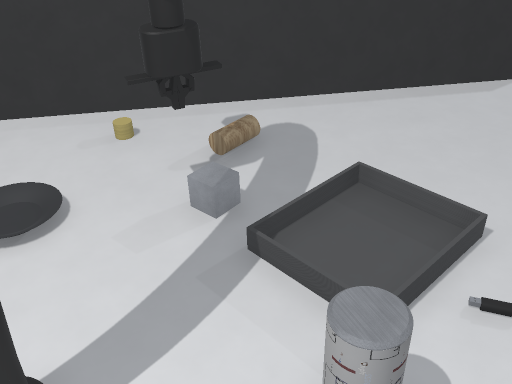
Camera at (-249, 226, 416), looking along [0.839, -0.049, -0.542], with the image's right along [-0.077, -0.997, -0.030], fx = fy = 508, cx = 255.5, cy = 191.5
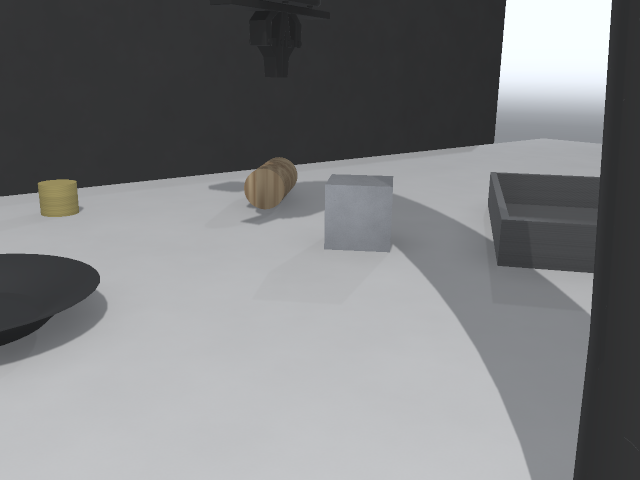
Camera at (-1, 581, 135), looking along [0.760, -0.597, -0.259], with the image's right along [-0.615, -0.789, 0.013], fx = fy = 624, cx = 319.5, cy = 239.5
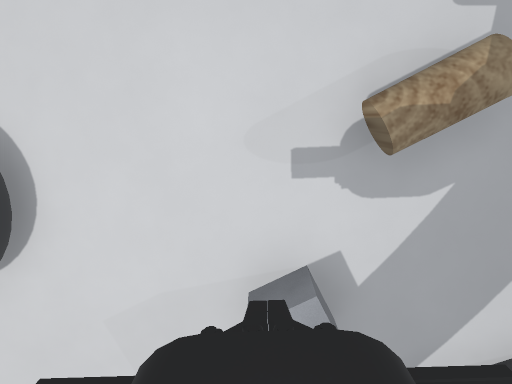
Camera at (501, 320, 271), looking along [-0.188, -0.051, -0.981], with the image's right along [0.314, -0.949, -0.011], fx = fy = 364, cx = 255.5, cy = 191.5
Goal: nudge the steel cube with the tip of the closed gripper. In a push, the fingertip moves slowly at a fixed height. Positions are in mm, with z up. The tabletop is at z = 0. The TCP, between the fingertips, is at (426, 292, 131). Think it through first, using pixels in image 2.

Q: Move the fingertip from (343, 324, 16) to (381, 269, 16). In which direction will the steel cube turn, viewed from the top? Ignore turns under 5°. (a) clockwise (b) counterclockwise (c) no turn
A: Center of mass: (359, 211)
Path: (306, 244) to (332, 223)
Looking along the push, its line passes 20 mm left of the center of mass.
Pushing on the left turns it clockwise.
Answer: a
